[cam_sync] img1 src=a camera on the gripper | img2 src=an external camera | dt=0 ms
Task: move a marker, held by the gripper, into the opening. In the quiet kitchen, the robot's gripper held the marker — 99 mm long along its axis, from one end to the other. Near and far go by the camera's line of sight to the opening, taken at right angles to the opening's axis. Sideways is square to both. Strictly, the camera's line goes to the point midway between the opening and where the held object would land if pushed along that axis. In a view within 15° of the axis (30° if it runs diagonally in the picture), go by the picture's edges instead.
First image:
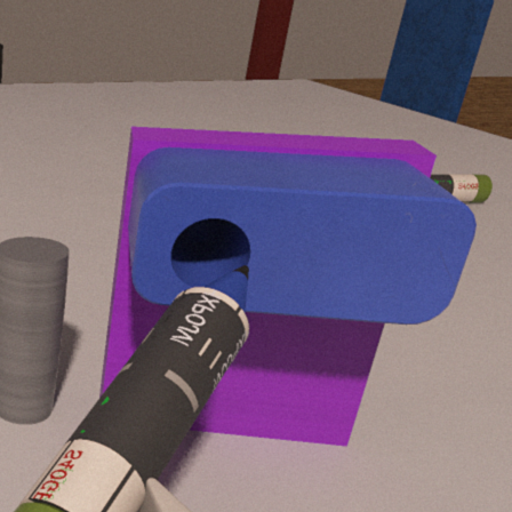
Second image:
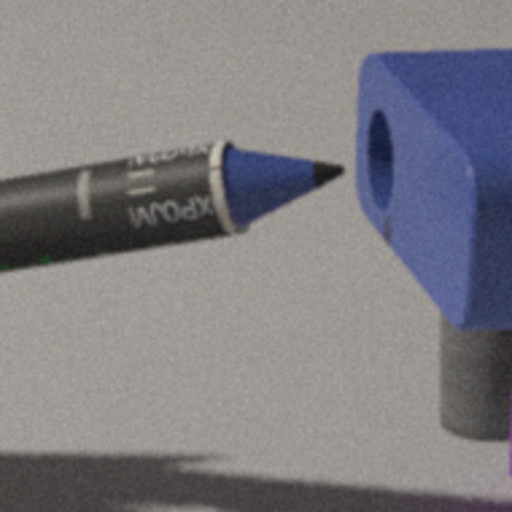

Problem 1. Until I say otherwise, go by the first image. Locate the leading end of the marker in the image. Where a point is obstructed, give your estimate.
x=245, y=268

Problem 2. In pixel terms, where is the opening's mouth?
x=210, y=254

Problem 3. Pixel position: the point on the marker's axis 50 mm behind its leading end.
x=155, y=398

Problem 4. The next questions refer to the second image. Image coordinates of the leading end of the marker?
x=343, y=169

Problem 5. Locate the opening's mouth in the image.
x=380, y=159

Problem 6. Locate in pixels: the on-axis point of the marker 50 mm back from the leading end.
x=103, y=209

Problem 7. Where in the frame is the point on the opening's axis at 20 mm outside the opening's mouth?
x=281, y=163

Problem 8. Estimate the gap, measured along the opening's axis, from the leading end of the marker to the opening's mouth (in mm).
9.3 mm

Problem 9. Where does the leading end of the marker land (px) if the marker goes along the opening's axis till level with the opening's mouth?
x=390, y=168

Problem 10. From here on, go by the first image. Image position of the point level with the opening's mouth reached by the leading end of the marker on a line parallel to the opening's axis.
x=239, y=254

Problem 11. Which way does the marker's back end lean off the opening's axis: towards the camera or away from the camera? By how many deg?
away, 2.0 degrees

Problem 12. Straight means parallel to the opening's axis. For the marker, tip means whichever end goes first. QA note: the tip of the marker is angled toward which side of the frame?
Right

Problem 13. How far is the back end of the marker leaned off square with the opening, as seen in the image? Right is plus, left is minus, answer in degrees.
-31.3°
